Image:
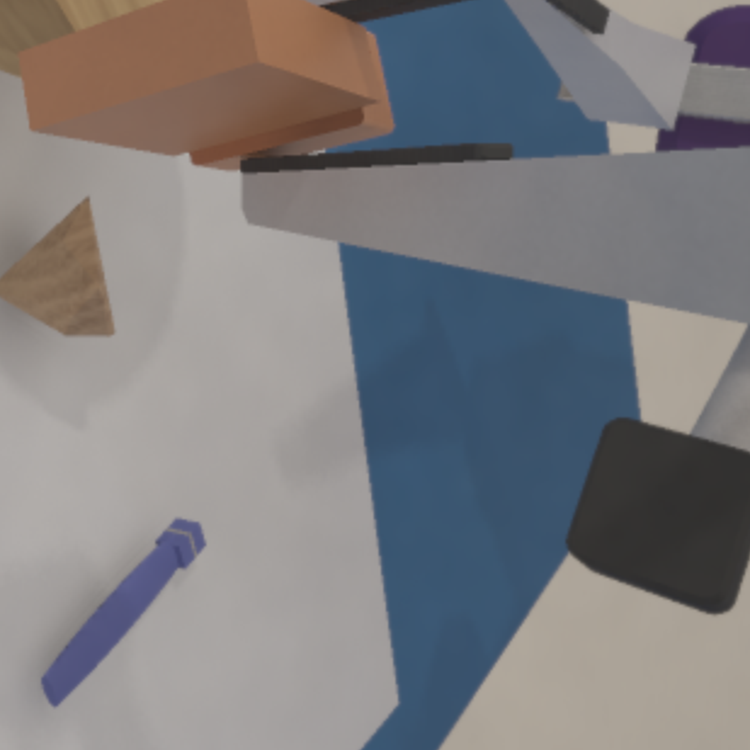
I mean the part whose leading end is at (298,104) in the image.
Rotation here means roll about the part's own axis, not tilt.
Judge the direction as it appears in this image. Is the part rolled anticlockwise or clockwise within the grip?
Anticlockwise
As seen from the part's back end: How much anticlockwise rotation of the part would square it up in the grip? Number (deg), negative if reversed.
-12.0
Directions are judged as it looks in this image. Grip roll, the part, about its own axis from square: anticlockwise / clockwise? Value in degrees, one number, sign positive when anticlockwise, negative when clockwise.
12.0
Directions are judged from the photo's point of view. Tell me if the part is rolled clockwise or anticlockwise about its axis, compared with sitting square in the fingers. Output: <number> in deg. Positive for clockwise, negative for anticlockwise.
-12.0
